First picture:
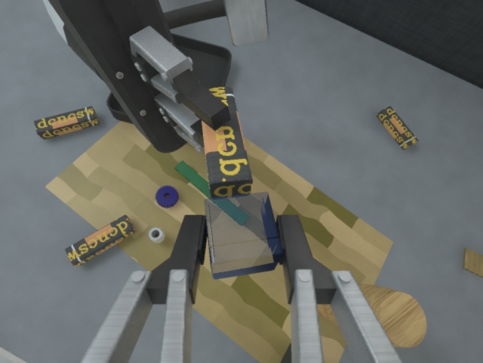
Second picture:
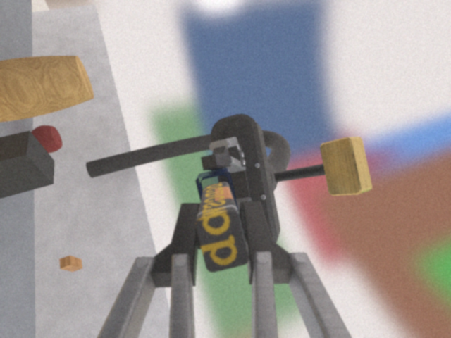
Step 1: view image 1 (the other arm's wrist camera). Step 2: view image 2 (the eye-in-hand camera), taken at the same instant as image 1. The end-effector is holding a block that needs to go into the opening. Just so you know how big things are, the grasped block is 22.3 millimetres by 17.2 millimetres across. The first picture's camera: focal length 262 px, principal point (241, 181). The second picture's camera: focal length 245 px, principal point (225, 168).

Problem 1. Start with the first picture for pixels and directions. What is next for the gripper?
It's lined up and straight, so slide it straight in.
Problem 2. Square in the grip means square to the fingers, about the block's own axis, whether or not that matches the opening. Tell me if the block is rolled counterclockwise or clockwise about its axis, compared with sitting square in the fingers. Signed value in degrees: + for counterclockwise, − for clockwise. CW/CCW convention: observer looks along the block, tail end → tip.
+11.9
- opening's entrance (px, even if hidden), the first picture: (235, 207)
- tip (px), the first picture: (231, 190)
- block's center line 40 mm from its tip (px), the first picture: (221, 133)
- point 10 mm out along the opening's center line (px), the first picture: (232, 191)
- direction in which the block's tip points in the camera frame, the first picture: [0.16, 0.83, -0.53]
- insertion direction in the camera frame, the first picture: [0.16, 0.83, -0.54]
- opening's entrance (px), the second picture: (217, 195)
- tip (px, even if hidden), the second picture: (218, 199)
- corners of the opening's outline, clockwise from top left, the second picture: (198, 180), (227, 173), (235, 209), (206, 216)
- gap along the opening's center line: 10.1 mm
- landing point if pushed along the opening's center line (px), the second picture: (218, 196)
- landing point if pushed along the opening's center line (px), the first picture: (234, 207)
